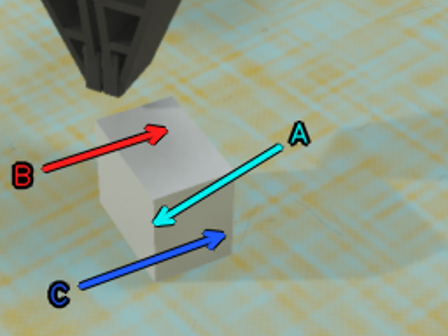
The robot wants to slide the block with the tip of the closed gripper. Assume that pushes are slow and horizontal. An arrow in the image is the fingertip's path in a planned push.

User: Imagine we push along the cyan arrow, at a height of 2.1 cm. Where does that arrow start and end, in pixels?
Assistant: From (279, 147) to (156, 222)

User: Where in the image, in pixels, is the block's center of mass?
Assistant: (163, 187)

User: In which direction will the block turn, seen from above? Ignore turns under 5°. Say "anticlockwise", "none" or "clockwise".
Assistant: clockwise
